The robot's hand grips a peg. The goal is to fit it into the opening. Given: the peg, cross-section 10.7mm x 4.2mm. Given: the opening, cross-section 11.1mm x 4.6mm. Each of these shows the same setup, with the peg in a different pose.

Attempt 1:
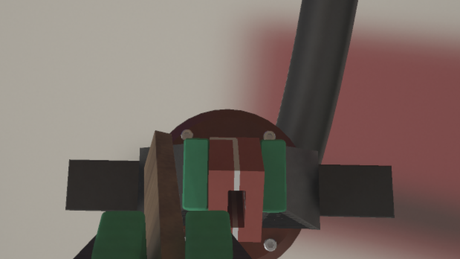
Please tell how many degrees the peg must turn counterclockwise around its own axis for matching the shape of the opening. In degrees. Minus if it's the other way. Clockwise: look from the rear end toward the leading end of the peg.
+16
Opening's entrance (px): [236, 209]
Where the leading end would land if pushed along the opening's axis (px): [158, 150]
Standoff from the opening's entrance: 1 mm

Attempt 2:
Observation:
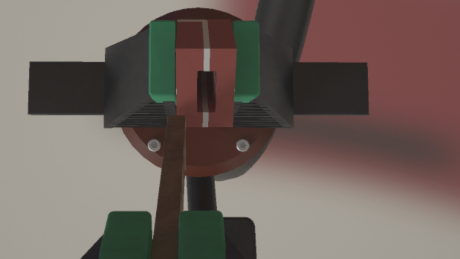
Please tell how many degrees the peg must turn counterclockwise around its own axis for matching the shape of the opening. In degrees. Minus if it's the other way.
-1
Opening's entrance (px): [206, 91]
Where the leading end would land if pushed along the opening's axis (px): [177, 129]
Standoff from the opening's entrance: 3 mm

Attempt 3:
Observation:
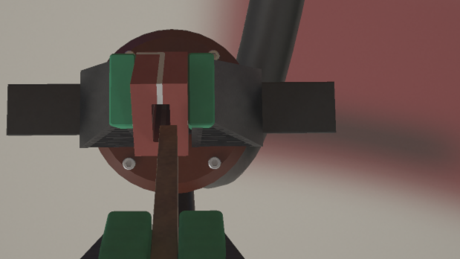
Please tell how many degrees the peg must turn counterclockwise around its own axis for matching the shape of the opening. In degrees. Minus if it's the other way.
0
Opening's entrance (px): [161, 123]
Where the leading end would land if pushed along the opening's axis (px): [169, 132]
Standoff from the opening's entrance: 6 mm

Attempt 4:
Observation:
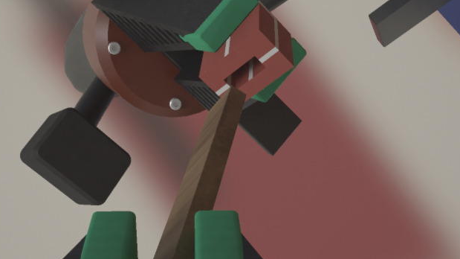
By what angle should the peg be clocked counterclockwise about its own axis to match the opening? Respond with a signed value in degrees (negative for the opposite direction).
-14
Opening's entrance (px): [244, 73]
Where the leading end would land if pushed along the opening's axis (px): [230, 63]
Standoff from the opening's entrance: 19 mm

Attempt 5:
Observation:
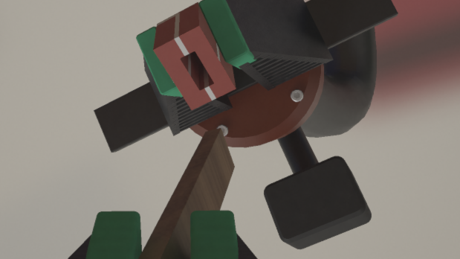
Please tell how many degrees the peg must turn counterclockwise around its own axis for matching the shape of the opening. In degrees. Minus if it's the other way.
+8
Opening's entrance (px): [197, 71]
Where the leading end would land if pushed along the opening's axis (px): [216, 105]
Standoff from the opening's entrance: 22 mm

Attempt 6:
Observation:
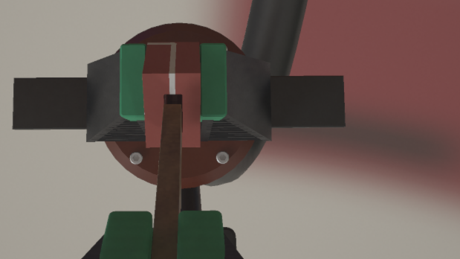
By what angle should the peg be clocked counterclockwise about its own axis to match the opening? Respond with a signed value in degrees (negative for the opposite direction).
0
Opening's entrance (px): [173, 114]
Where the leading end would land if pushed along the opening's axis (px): [173, 114]
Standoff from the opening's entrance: 5 mm

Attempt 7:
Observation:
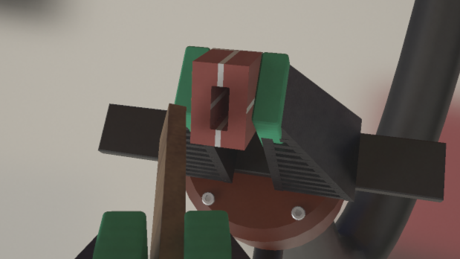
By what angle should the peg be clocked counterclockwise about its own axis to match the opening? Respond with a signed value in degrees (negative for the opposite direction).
+14
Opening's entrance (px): [219, 108]
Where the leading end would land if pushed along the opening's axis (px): [180, 116]
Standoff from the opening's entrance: 6 mm

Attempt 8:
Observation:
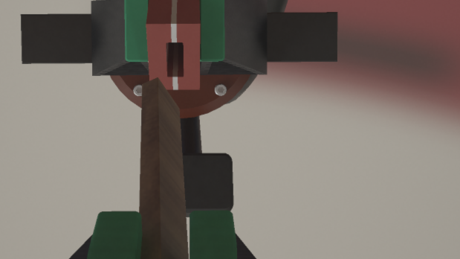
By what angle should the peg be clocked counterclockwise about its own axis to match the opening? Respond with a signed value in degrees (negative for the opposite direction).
-26
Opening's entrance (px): [175, 60]
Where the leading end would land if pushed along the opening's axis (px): [164, 46]
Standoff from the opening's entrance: 22 mm
